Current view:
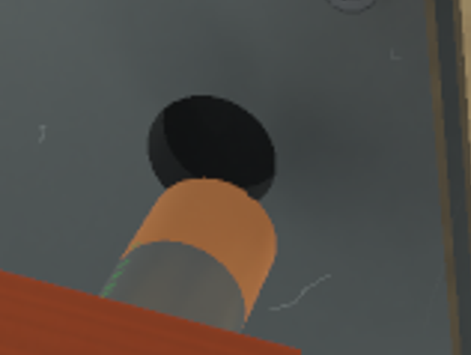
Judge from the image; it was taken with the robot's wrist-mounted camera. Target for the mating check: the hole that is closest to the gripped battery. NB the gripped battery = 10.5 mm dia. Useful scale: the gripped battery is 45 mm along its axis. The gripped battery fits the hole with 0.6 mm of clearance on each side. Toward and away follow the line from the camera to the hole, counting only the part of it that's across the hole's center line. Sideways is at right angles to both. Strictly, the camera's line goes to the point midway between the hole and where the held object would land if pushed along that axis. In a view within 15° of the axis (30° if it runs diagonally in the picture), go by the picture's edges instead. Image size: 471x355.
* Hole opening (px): [211, 155]
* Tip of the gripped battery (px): [214, 233]
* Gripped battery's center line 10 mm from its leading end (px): [176, 303]
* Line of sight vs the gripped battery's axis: 36°
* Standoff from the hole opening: 10.4 mm
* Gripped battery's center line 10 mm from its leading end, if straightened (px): [176, 303]
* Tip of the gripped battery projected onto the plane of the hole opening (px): [247, 170]
